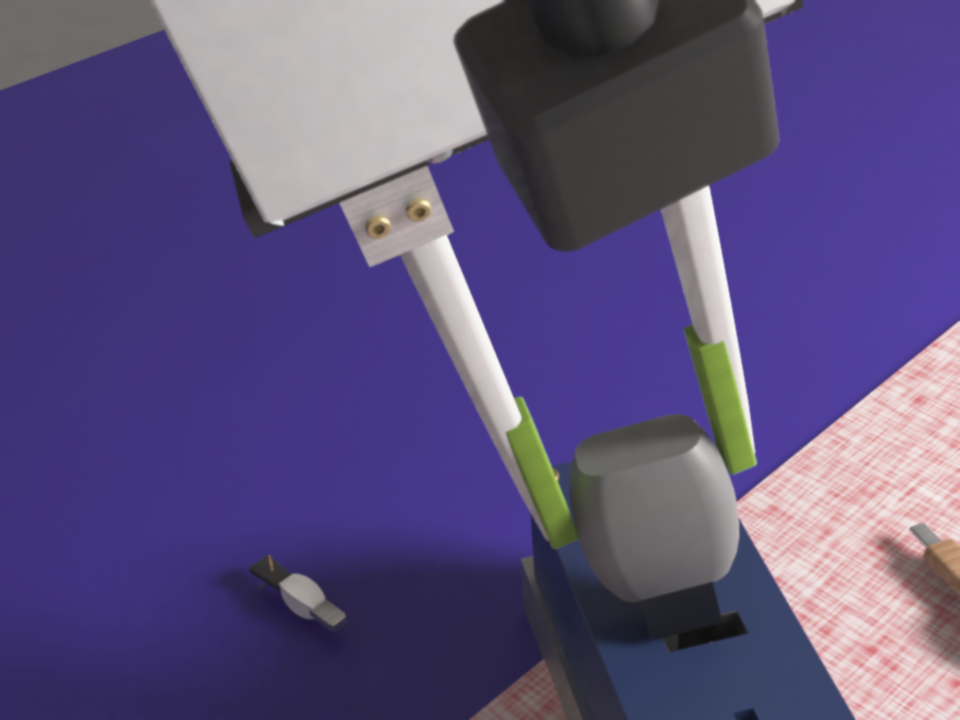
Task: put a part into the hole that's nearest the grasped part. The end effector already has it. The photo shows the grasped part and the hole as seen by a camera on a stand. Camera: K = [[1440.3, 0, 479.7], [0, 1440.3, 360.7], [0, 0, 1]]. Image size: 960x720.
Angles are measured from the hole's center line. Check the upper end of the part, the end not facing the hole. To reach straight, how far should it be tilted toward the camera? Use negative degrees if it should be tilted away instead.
5°
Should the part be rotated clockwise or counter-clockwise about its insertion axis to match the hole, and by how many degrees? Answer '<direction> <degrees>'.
counter-clockwise 9
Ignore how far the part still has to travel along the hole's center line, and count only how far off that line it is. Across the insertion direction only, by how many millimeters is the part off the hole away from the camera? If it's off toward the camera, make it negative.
-1.4 mm
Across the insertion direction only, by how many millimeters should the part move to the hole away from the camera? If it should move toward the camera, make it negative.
+1.4 mm
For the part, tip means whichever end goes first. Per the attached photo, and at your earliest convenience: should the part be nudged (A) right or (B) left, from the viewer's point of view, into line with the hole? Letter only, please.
A
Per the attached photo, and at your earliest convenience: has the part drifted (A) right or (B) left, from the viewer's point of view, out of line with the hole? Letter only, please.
B
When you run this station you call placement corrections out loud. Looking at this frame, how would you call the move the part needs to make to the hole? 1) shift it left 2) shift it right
2
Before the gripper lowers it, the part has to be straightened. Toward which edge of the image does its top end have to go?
Right
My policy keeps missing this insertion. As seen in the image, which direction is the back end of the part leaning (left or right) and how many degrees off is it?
Left, 13 degrees
